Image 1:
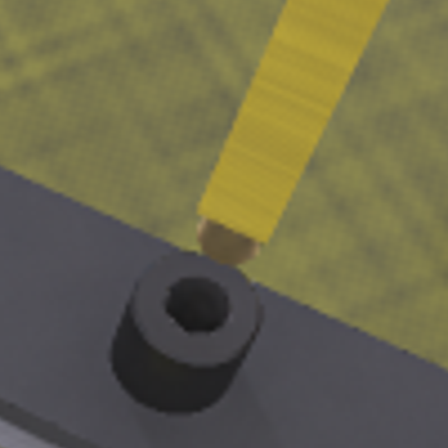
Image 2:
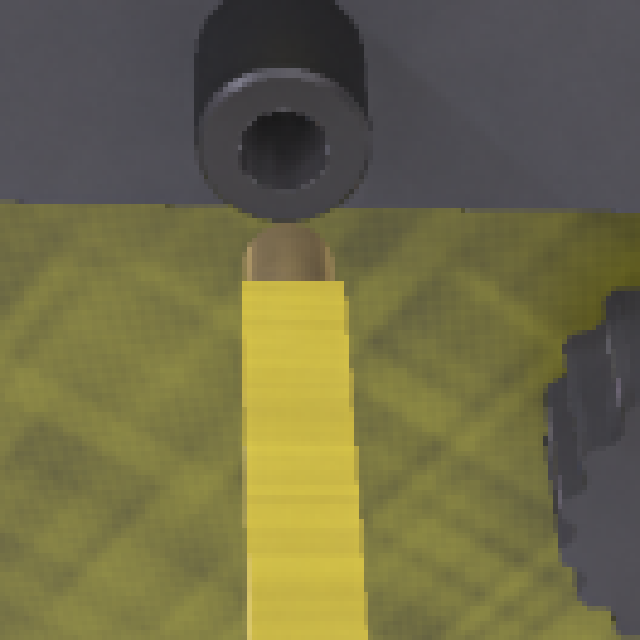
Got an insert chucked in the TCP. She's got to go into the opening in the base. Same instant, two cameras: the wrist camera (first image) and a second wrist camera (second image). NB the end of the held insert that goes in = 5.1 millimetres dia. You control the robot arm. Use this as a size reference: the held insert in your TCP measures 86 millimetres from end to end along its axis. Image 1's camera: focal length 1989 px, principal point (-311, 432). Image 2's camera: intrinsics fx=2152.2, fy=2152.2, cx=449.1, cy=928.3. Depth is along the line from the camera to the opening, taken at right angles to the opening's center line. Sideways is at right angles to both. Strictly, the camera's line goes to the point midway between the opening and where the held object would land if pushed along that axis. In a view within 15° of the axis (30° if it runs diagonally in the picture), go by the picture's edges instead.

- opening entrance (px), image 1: (197, 305)
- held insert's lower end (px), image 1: (228, 239)
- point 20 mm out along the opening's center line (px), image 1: (258, 175)
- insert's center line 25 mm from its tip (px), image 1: (316, 49)
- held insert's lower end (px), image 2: (288, 258)
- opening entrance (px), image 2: (283, 151)
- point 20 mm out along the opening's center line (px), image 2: (292, 359)
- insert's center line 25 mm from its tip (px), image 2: (300, 552)
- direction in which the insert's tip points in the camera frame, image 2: [-0.07, -0.81, 0.58]
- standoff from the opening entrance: 10.7 mm
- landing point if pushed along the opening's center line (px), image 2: (283, 151)
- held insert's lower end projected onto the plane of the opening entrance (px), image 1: (197, 305)
